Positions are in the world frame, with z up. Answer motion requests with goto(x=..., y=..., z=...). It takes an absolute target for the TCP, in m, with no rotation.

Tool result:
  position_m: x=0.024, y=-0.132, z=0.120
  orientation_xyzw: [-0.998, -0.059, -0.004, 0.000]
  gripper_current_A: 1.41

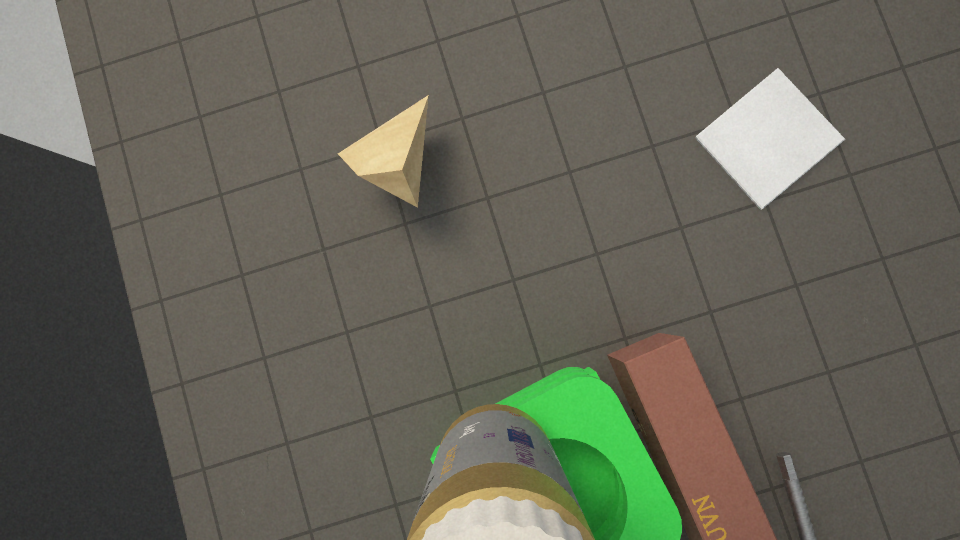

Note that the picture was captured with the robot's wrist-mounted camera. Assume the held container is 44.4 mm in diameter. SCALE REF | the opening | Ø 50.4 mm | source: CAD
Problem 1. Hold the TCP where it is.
goto(x=0.024, y=-0.132, z=0.120)
